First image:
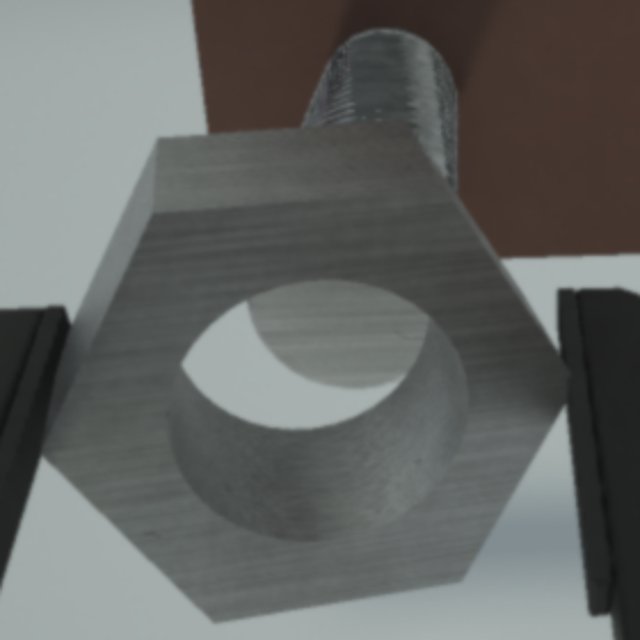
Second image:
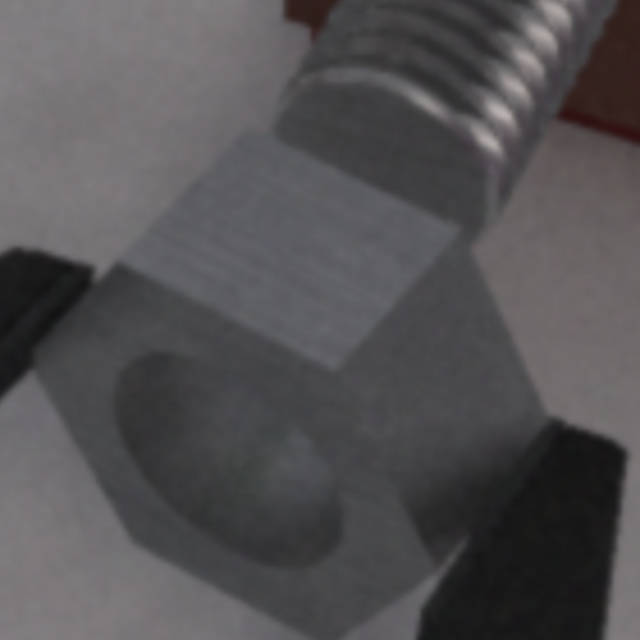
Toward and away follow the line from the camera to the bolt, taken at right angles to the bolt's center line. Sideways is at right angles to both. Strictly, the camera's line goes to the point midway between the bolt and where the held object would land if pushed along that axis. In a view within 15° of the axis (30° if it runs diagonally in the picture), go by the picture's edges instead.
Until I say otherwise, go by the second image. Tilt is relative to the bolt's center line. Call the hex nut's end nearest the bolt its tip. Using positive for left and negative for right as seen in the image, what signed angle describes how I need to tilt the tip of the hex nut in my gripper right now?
10°
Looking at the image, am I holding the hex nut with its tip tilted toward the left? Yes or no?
No
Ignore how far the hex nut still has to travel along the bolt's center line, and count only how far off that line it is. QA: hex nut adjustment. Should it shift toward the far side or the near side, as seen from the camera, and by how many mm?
Near side, 3.4 mm
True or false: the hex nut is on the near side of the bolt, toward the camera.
False
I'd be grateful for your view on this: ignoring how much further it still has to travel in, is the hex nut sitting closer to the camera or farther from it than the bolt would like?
farther
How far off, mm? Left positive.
-4.7 mm
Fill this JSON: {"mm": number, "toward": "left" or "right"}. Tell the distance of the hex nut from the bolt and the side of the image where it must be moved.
{"mm": 4.7, "toward": "left"}
